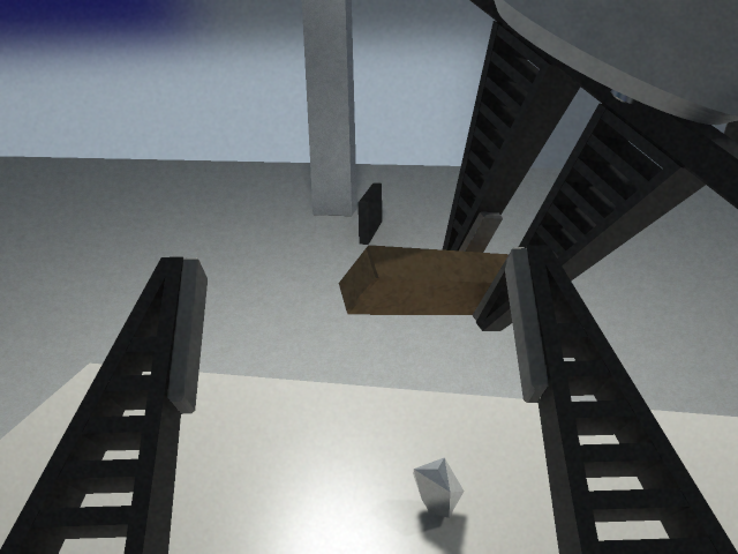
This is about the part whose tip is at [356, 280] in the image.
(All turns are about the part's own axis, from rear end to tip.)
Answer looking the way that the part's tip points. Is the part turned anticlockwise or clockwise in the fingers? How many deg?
Anticlockwise, 17°
